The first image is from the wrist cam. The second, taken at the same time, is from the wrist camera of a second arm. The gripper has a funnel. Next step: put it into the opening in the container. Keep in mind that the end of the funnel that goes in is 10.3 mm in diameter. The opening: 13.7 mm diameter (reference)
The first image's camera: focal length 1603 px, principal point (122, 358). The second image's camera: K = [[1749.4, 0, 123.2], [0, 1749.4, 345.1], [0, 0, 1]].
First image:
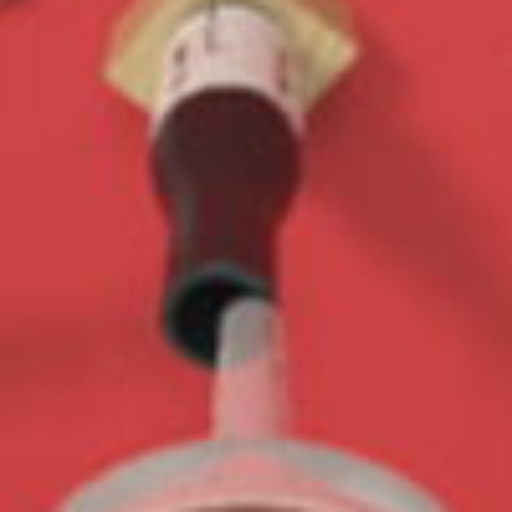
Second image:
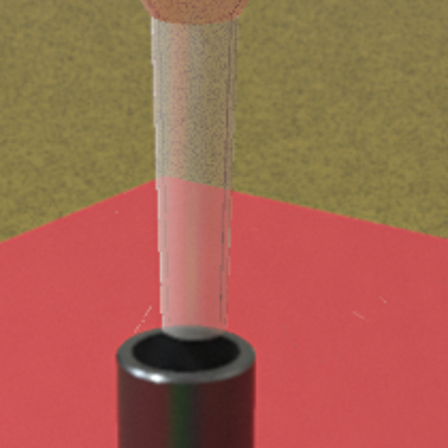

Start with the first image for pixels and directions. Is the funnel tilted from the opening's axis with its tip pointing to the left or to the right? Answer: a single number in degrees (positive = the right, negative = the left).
0
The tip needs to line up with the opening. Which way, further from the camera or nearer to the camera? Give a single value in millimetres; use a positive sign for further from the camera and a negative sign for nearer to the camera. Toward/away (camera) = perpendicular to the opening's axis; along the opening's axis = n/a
+0.2
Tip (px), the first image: (252, 324)
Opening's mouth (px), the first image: (219, 320)
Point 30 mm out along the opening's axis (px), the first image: (214, 431)
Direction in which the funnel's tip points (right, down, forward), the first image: [0.07, -0.50, 0.87]
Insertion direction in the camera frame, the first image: [0.07, -0.50, 0.87]
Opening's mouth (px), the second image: (185, 350)
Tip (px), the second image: (194, 326)
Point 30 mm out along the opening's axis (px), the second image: (185, 116)
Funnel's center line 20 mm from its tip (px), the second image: (194, 175)
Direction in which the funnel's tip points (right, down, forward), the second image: [0.01, 0.92, 0.39]
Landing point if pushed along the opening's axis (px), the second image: (194, 336)
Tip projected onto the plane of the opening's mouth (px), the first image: (252, 319)
